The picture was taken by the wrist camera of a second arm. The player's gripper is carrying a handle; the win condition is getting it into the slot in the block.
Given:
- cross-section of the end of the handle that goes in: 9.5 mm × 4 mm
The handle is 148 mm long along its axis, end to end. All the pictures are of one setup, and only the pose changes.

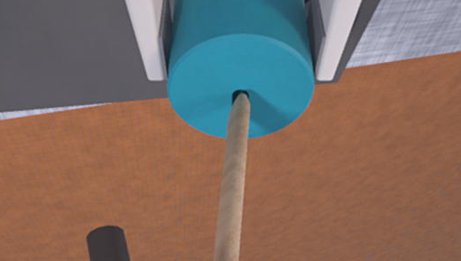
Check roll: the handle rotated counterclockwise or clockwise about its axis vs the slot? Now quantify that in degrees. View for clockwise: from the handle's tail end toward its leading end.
Clockwise, 22.8 degrees
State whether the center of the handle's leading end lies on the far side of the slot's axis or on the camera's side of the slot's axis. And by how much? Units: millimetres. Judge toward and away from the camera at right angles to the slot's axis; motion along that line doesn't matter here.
Camera's side, 2.2 mm
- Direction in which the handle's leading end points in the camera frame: [0.09, -0.89, 0.46]

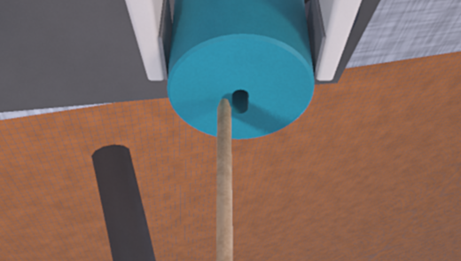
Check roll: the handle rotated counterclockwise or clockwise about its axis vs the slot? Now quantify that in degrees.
0.0 degrees
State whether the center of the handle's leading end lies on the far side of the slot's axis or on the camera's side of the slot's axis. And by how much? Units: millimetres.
Camera's side, 0.4 mm
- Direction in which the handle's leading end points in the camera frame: [0.00, -0.89, 0.47]

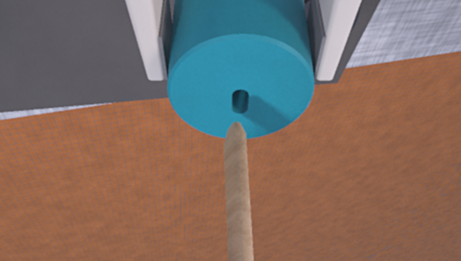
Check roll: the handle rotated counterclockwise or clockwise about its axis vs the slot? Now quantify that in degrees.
Clockwise, 22.3 degrees
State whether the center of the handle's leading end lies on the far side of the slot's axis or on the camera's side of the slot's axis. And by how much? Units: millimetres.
Camera's side, 2.3 mm
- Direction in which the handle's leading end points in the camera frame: [-0.03, -0.93, 0.38]

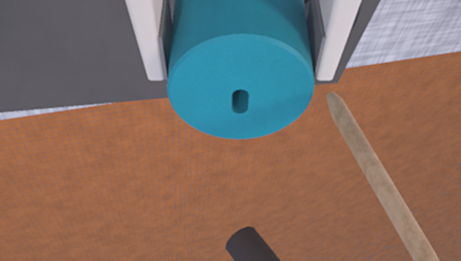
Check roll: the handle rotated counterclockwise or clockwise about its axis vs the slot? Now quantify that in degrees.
Counterclockwise, 19.5 degrees
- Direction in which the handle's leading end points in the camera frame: [-0.31, -0.84, 0.44]

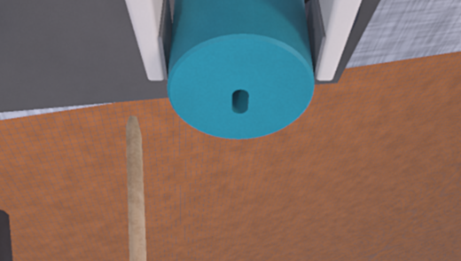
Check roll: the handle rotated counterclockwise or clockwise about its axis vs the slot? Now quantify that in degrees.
Clockwise, 4.1 degrees
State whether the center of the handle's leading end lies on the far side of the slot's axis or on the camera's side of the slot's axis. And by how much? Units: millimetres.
Far side, 7.0 mm
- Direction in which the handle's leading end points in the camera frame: [-0.09, -0.96, 0.26]

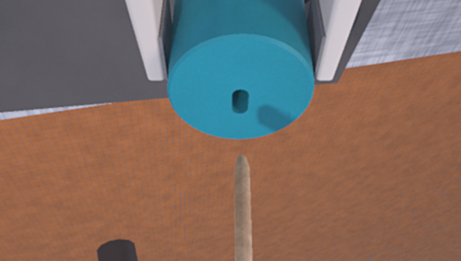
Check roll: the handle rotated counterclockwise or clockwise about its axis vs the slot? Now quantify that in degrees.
0.0 degrees
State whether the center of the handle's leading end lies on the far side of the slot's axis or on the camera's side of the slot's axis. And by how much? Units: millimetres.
0.0 mm
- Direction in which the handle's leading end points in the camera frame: [0.00, -0.89, 0.46]

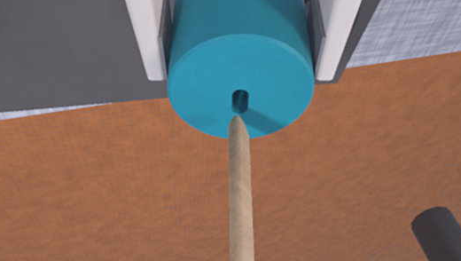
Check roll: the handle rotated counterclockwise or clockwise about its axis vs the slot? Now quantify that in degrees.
Counterclockwise, 25.3 degrees
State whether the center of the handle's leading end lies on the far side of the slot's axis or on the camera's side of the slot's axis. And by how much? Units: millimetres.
Far side, 4.3 mm
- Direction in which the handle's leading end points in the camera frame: [-0.01, -0.88, 0.47]

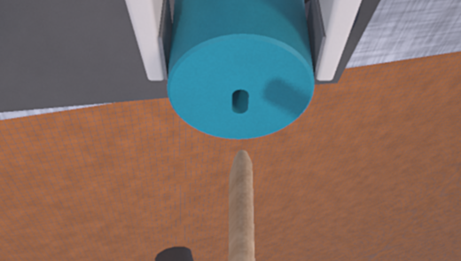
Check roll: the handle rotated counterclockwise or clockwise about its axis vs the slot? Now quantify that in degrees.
Clockwise, 14.9 degrees
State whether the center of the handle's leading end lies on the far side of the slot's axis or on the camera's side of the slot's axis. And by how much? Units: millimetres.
Camera's side, 12.4 mm
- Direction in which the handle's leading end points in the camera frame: [0.01, -0.88, 0.47]
